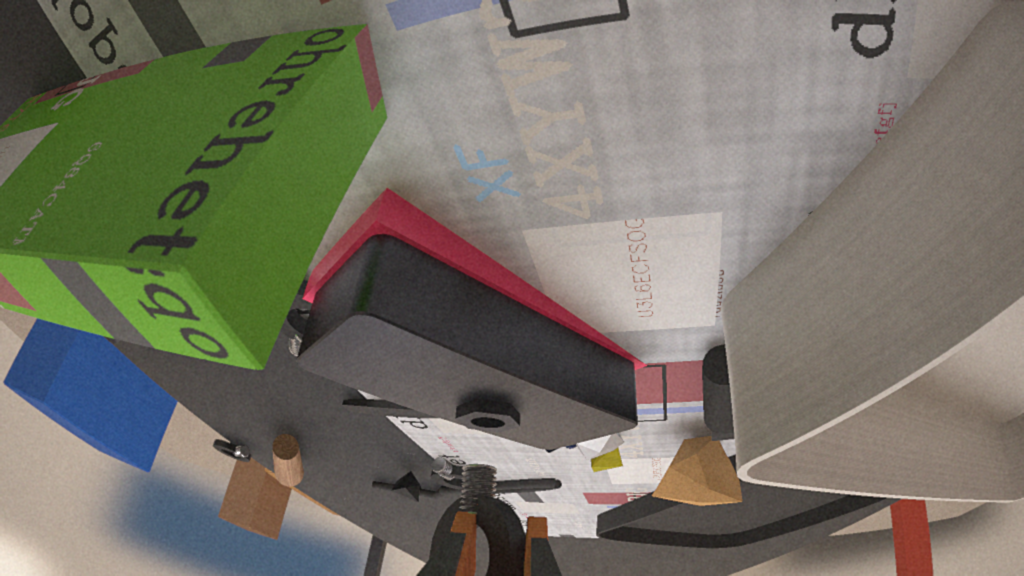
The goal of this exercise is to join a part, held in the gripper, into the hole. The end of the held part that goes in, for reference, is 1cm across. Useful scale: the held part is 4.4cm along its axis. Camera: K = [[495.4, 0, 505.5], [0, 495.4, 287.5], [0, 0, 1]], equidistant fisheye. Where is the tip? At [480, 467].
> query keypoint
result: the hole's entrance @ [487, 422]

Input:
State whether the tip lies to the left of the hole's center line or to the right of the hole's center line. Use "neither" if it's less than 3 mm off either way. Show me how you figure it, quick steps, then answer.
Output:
Tip at [480, 467], hole at [487, 422]
Gap along the axis ≈ 14.5 mm
Pushed straight in, it lands at [483, 419]
Its miss has a component of 4.2 px to the left
Scale that way ≈ 3.4 px/mm
Offset = 4.2 / 3.4 = 1.2 mm
Answer: neither
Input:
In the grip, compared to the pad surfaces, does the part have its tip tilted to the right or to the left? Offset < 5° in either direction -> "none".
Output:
none
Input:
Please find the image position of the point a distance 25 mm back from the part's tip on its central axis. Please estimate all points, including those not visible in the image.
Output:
[474, 554]
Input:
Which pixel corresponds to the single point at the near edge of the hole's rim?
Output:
[488, 417]
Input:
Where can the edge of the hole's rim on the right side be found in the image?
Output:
[505, 424]
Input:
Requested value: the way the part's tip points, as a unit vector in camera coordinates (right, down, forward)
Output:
[0.04, -0.83, 0.56]
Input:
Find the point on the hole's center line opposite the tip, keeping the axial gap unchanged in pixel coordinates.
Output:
[484, 469]
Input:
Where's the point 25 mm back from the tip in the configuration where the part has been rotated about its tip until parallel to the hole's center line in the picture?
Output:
[473, 554]
